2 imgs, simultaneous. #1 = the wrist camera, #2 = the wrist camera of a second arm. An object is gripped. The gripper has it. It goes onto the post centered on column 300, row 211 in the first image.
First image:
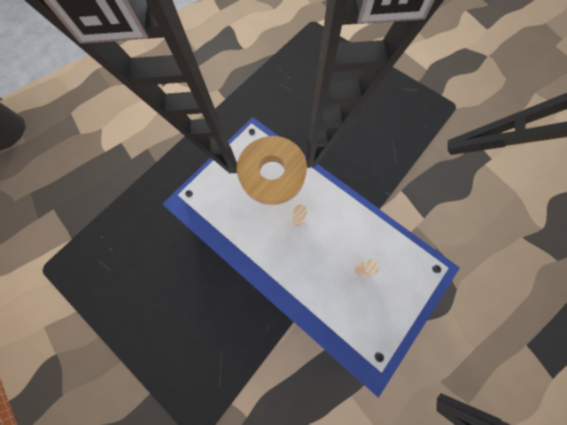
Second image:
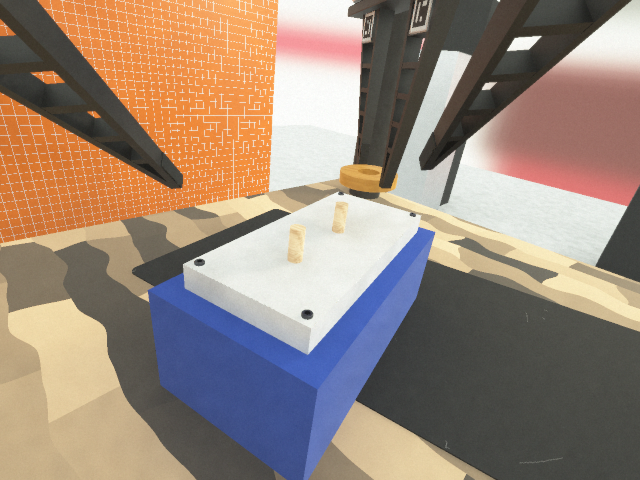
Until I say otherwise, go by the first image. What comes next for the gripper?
Tilt the object's upper end 2.4 degrees away from the camera, pivoting on its lower end. Shift the object 16.5 mm right and 19.6 mm toward the camera. Then slide it straight on.
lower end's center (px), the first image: (272, 173)
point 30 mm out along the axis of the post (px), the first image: (303, 191)
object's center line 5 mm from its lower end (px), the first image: (272, 169)
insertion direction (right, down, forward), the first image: [0.00, 0.29, 0.96]
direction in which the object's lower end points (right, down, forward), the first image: [0.00, 0.25, 0.97]
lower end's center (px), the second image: (367, 183)
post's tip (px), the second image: (342, 203)
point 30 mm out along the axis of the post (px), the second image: (349, 156)
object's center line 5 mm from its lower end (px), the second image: (368, 176)
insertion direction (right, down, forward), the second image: [-0.11, 0.89, 0.44]
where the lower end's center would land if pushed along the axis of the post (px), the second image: (364, 196)
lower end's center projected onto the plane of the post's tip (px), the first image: (273, 180)
